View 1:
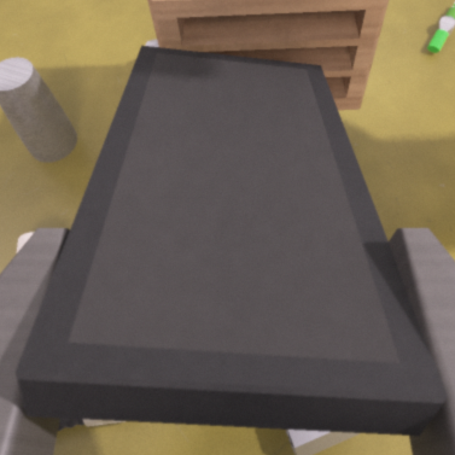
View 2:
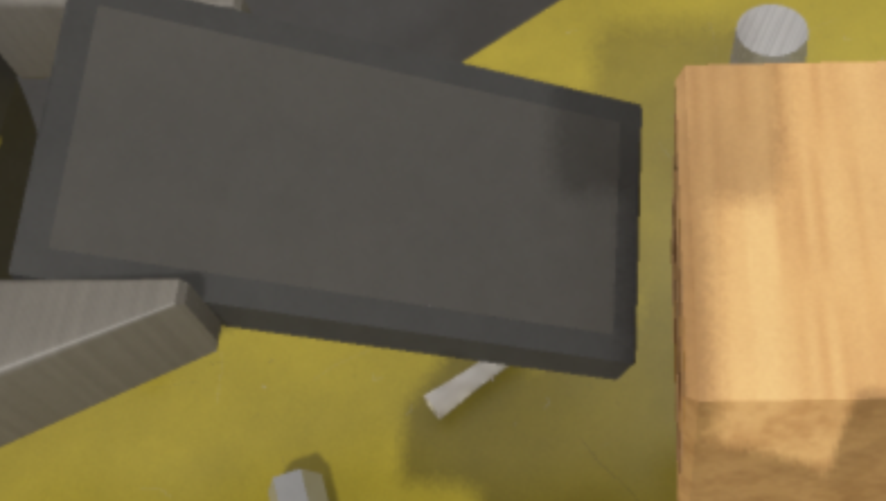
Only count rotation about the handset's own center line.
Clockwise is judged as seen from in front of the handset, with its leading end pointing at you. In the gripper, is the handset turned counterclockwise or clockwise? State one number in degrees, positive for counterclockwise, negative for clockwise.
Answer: 7
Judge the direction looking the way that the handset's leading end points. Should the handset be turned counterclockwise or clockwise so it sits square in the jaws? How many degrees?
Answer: counterclockwise, 7°
